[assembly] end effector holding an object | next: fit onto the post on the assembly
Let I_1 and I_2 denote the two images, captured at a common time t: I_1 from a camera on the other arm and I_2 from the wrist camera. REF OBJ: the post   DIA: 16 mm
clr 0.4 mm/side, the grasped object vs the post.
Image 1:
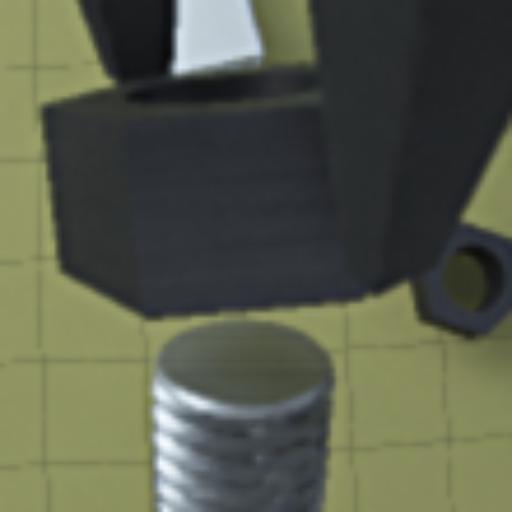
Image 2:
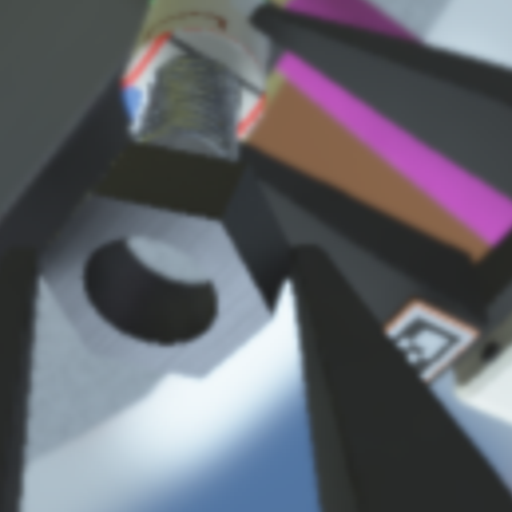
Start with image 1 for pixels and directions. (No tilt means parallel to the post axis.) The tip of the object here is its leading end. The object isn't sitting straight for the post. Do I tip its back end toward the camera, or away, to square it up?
Toward

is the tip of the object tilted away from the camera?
no

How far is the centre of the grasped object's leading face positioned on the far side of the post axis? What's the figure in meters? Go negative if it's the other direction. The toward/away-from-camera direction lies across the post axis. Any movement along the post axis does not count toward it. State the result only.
-0.003

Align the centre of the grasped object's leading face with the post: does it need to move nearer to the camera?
No
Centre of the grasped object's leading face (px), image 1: [246, 259]
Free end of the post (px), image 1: [244, 359]
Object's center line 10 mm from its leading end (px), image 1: [236, 133]
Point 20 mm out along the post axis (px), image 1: [249, 135]
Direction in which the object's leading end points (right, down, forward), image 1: [0.09, 0.97, 0.21]
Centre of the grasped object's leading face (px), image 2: [183, 231]
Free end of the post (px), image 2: [176, 177]
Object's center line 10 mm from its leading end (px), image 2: [158, 276]
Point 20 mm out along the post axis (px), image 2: [158, 265]
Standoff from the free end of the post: 0.011 m
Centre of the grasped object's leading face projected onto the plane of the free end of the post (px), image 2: [191, 187]
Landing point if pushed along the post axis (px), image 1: [243, 375]
